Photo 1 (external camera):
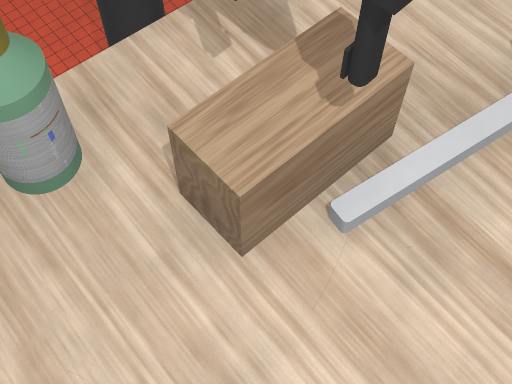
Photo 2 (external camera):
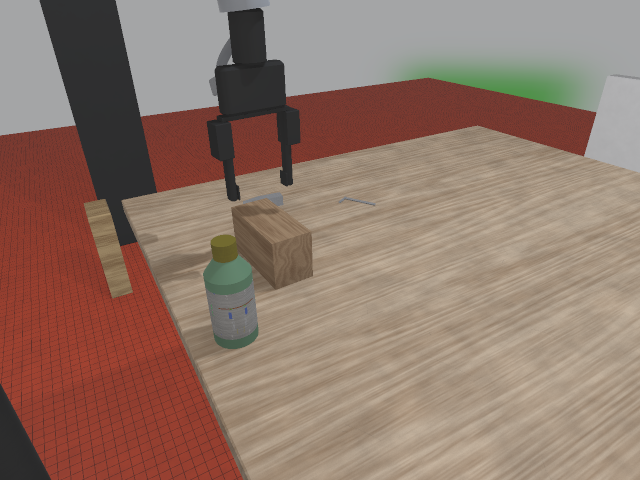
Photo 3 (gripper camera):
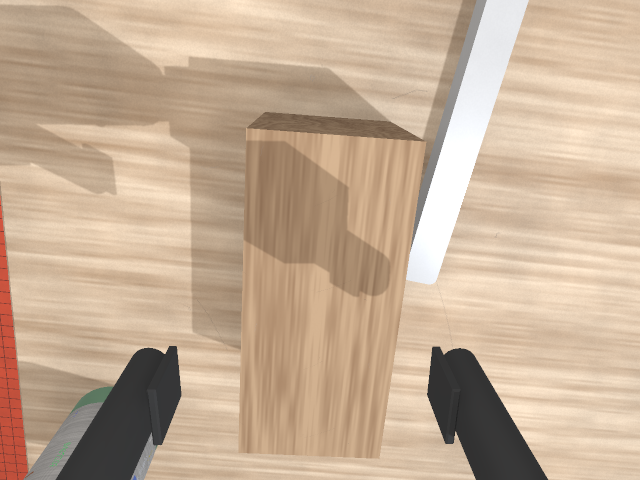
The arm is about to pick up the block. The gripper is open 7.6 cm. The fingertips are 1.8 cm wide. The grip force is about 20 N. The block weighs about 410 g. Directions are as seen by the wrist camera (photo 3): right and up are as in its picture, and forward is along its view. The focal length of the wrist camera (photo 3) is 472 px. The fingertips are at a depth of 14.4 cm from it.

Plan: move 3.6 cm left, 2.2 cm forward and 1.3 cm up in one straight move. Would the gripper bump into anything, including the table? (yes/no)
no
